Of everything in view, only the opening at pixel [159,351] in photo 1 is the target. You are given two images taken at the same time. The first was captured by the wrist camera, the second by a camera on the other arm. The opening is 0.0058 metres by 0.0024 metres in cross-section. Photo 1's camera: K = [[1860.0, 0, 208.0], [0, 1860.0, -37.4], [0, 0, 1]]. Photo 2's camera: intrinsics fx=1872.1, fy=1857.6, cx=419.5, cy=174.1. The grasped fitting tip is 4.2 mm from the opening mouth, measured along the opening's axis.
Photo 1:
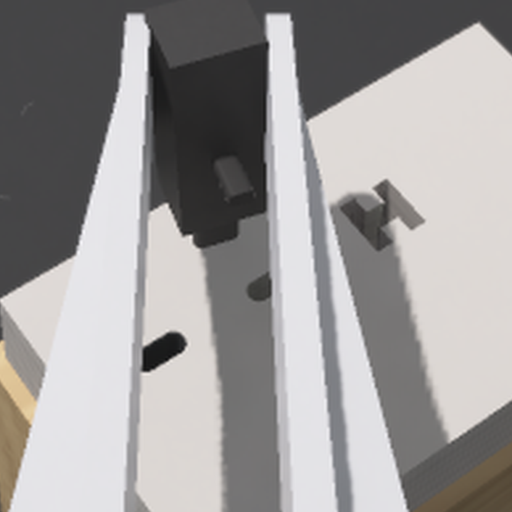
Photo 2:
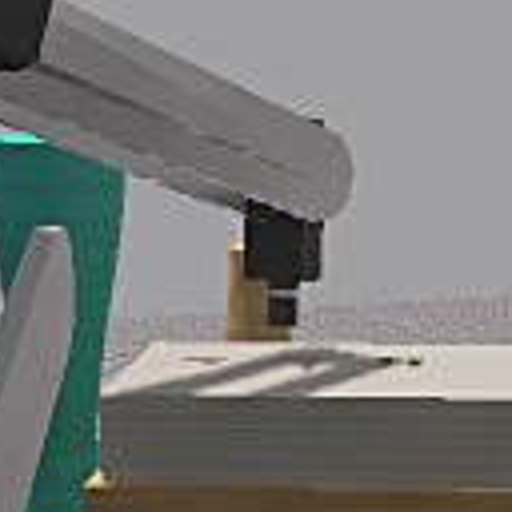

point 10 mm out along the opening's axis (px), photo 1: [160, 302]
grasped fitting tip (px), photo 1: [216, 238]
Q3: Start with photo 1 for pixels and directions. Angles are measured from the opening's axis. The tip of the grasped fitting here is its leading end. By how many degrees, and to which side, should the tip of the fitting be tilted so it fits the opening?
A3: 4° to the left
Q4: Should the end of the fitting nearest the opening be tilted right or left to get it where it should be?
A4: left
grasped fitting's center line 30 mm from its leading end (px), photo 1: [206, 39]
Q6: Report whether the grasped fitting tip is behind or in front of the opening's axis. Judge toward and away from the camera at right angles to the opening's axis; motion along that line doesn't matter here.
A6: behind
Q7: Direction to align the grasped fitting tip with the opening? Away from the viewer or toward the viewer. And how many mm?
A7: toward, 11.1 mm
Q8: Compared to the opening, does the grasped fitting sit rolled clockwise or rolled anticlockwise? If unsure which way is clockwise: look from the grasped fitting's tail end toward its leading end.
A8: clockwise
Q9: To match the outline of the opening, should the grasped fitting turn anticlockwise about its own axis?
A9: yes
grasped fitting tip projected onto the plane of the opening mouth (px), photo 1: [214, 259]
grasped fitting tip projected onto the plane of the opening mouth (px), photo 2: [282, 353]
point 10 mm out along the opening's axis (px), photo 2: [204, 294]
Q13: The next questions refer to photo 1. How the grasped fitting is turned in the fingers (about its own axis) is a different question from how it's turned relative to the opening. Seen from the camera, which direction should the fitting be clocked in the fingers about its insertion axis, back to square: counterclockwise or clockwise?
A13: clockwise
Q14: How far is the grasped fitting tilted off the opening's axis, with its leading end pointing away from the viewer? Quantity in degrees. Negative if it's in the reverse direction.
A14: -6
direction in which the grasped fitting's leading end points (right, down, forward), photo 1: [0.03, 0.72, 0.69]
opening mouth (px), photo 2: [205, 360]
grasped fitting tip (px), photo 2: [282, 326]
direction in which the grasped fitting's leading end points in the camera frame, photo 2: [-0.02, 1.00, -0.03]
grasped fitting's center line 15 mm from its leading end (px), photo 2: [284, 228]
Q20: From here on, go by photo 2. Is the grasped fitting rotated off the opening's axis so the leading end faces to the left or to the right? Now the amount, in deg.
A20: left, 2°
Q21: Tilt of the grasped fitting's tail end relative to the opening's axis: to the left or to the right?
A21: right
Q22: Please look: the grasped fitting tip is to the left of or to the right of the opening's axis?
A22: right
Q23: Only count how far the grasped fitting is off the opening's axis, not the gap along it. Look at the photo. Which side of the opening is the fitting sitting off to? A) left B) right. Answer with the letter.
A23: B
